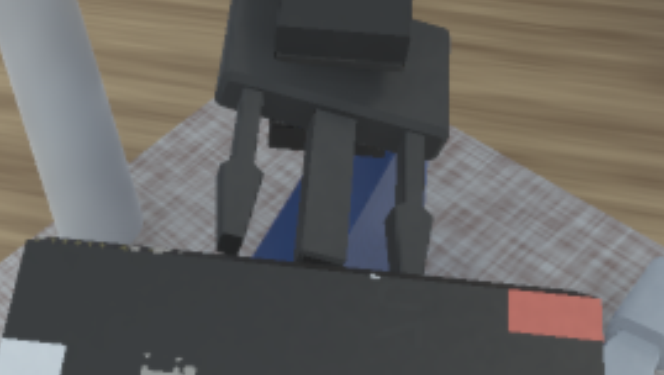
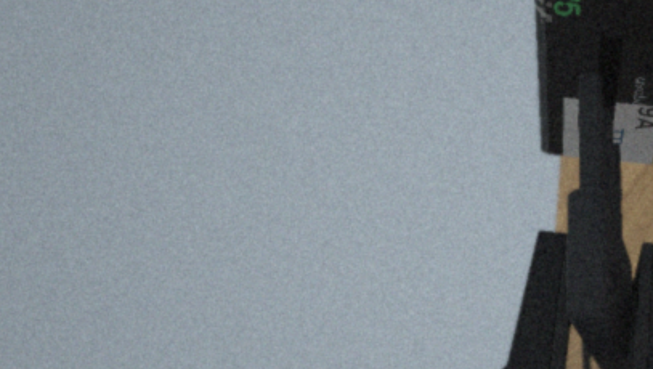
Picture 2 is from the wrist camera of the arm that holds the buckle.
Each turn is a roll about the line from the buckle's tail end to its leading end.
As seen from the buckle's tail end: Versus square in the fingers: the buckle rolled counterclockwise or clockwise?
counterclockwise
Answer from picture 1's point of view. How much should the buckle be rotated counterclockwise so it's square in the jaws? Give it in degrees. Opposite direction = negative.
+13
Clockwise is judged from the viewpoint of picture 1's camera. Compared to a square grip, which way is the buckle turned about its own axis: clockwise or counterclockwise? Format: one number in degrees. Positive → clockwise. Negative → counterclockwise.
+13
